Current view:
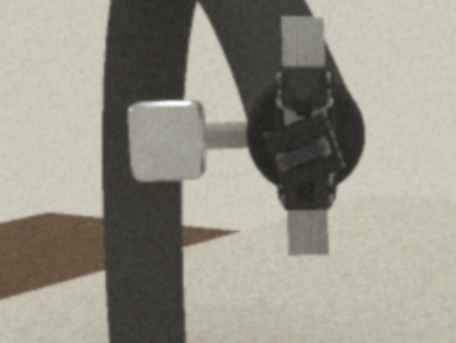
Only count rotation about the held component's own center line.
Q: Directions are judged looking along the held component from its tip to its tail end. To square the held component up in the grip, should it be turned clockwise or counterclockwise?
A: clockwise
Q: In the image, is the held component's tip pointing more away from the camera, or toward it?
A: toward
